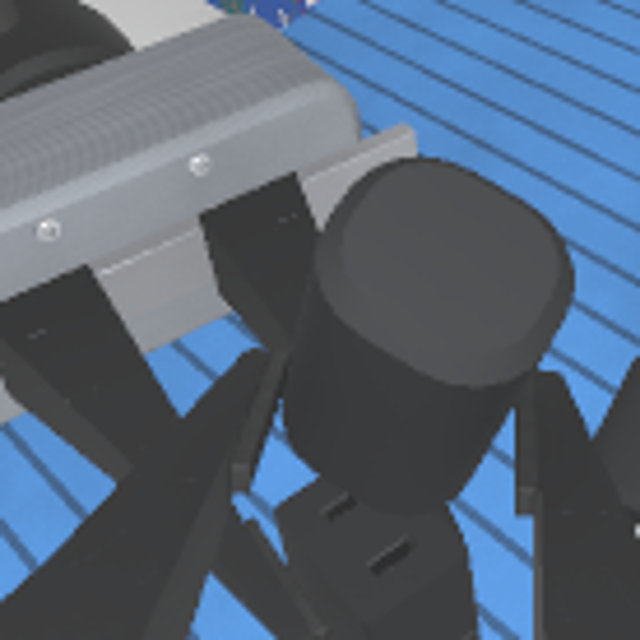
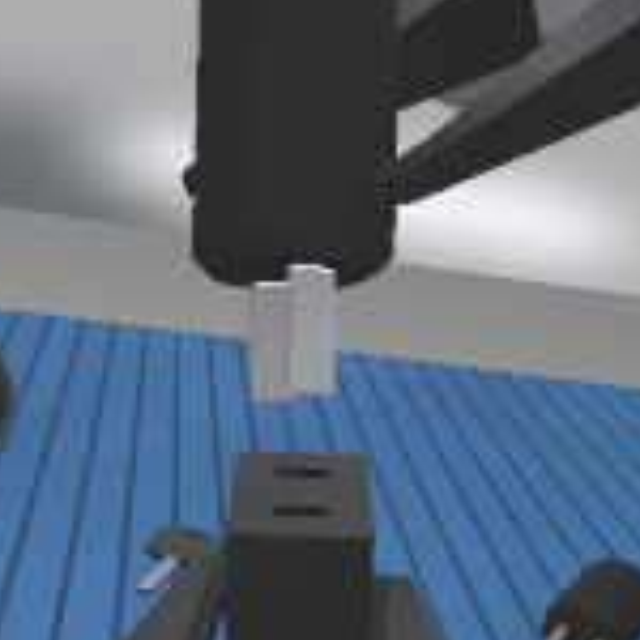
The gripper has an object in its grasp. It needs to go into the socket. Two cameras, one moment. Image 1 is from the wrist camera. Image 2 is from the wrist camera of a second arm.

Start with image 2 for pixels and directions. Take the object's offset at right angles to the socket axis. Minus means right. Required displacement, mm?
-2.0 mm

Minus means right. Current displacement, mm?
2.0 mm

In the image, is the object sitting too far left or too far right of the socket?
Left

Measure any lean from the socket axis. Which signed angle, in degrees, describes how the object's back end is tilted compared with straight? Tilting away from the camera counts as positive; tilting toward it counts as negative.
+25.9°

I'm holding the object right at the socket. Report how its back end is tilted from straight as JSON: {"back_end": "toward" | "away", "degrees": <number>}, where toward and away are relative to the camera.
{"back_end": "away", "degrees": 25.9}
